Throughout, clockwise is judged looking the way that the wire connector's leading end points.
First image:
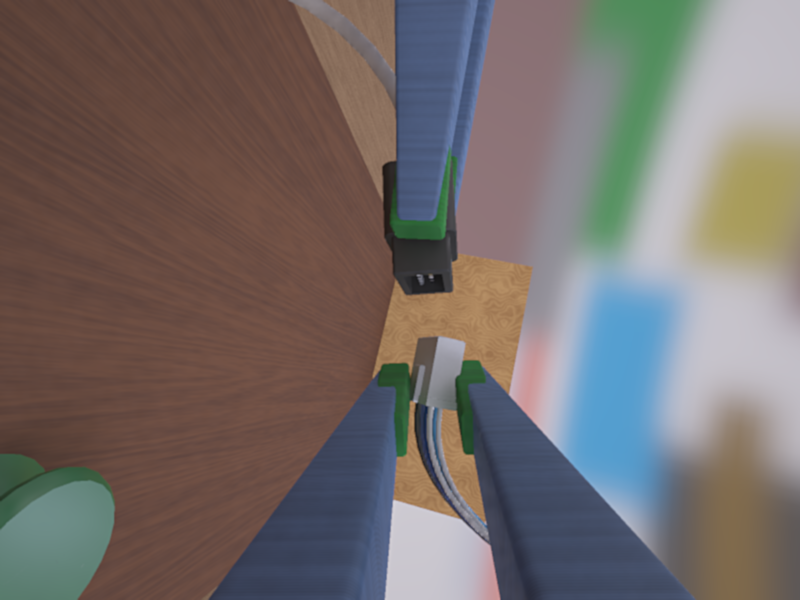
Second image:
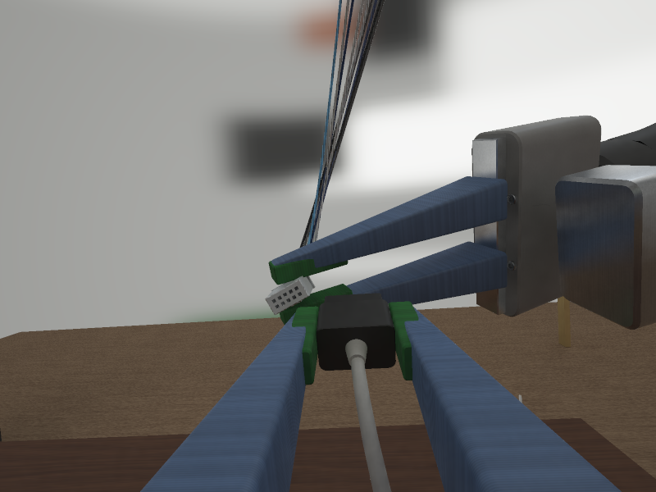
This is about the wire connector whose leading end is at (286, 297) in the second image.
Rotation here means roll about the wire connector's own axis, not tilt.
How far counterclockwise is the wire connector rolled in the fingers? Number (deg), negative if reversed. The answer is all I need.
-22
